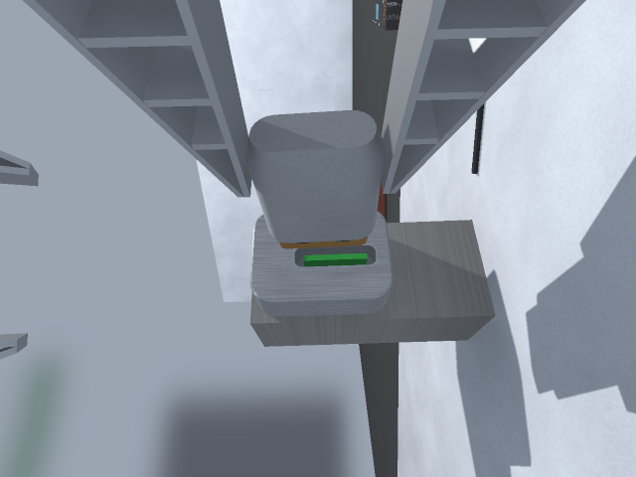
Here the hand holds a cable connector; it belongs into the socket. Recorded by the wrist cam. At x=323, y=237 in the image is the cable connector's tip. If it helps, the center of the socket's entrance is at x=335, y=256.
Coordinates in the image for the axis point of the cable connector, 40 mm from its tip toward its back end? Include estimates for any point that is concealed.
x=314, y=155

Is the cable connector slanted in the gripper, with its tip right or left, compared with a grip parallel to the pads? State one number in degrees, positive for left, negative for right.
-3

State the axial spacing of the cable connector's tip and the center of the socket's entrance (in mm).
14 mm

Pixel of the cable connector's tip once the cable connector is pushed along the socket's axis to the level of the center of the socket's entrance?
x=324, y=256

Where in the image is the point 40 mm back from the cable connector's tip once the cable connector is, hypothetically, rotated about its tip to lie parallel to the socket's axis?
x=319, y=155

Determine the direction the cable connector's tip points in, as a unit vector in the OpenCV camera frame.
[0.06, 0.49, 0.87]

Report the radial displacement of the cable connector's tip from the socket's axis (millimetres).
4 mm
